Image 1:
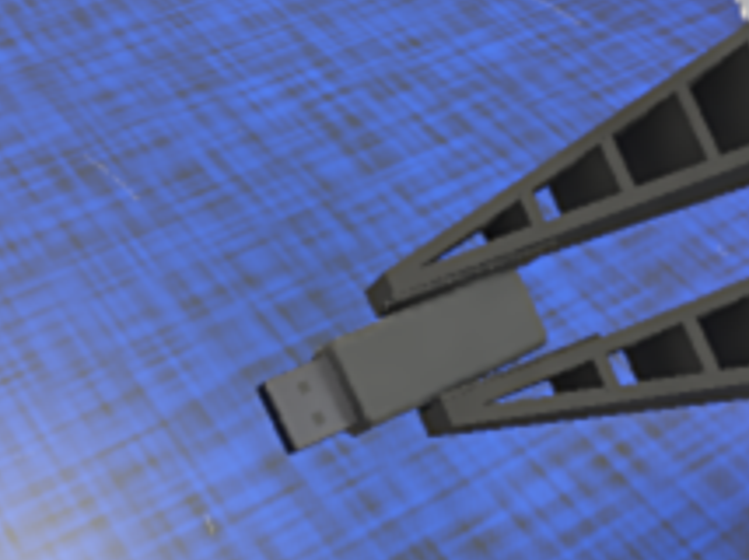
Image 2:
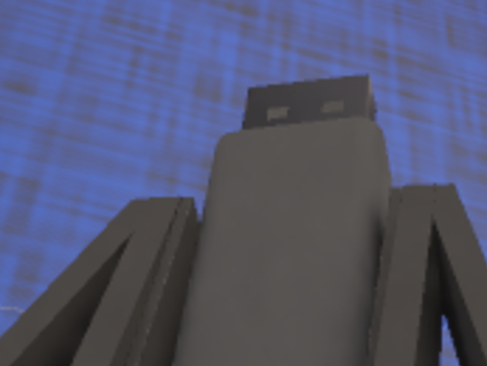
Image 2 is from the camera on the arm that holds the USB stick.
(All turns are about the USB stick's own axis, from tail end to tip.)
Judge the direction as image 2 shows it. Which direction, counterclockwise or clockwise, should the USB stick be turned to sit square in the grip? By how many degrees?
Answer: 2° clockwise
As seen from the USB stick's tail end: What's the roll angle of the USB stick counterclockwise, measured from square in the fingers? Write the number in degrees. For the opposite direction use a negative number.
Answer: 2
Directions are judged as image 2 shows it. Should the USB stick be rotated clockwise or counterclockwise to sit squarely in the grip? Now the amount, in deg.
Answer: 2° clockwise
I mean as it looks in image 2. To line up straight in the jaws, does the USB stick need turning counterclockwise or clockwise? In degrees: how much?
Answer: 2° clockwise
